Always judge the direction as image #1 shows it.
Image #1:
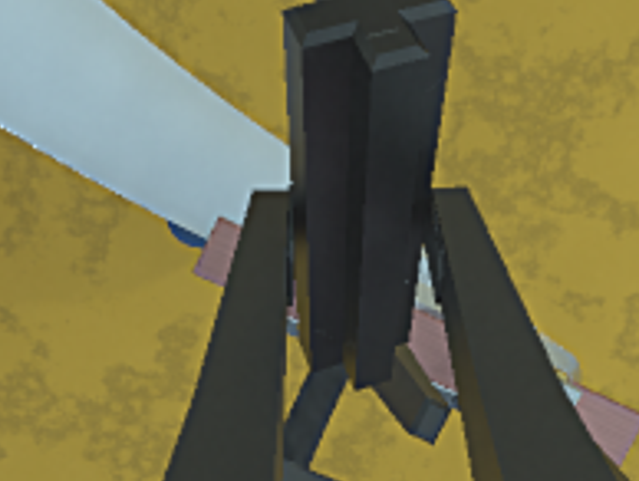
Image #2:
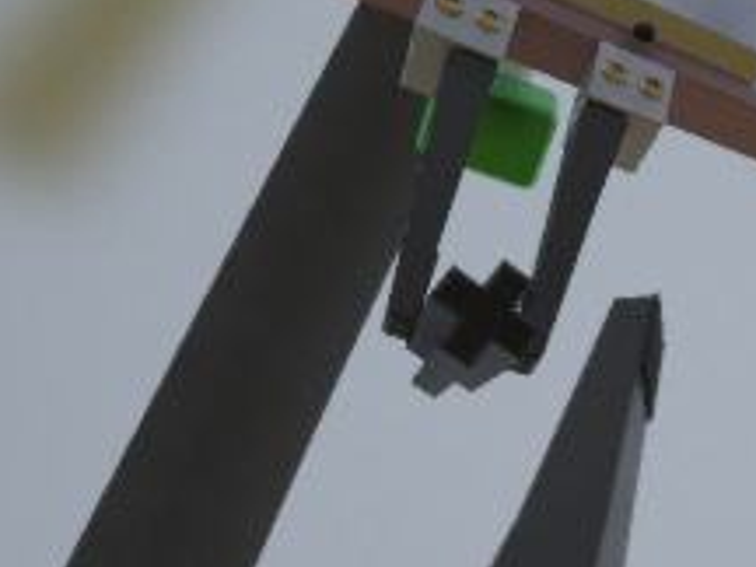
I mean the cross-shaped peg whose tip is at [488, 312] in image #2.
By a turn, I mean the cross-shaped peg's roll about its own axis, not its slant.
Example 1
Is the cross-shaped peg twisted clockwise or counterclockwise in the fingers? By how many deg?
19° counterclockwise
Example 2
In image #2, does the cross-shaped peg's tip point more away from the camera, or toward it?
Toward
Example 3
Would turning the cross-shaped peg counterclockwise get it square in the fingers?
No
